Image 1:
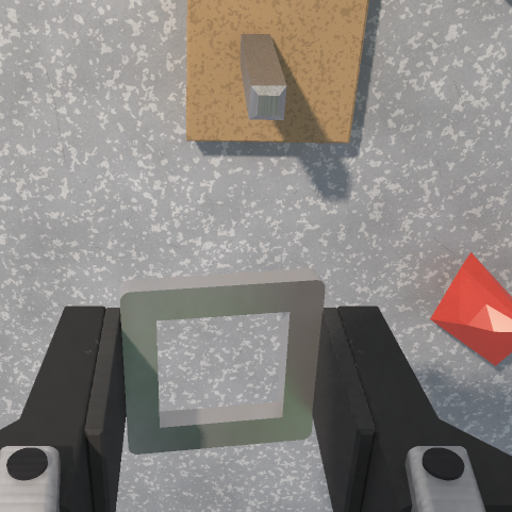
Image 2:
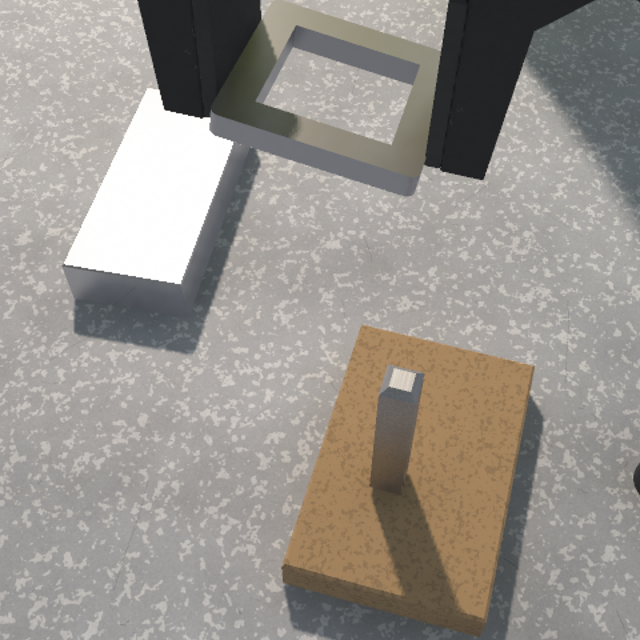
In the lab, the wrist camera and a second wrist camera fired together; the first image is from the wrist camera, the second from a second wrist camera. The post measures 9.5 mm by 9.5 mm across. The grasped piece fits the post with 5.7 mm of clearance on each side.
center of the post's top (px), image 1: (268, 105)
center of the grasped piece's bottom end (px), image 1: (218, 356)
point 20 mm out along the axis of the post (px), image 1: (274, 134)
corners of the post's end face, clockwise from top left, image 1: (258, 95), (279, 95), (277, 115), (257, 115)
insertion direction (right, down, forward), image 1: [0.01, -0.54, 0.84]
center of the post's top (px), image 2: (402, 380)
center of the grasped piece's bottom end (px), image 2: (337, 103)
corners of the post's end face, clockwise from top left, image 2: (394, 368), (415, 373), (410, 392), (388, 386)
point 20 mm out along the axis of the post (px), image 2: (408, 333)
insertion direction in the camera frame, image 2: [-0.03, 0.56, 0.83]
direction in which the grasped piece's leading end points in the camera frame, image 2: [-0.19, 0.58, 0.79]
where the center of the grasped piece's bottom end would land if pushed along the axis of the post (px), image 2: (332, 401)
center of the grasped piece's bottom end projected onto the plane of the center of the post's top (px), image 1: (211, 142)

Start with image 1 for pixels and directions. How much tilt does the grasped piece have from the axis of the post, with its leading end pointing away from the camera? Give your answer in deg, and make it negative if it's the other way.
+3

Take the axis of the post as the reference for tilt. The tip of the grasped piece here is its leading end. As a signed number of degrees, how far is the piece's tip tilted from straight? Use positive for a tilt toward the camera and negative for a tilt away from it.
-3°

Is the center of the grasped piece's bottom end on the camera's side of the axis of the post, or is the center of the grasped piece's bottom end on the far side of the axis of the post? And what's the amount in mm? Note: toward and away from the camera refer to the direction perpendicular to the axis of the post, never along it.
far side, 8 mm

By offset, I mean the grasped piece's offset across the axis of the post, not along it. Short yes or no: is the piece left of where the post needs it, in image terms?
Yes
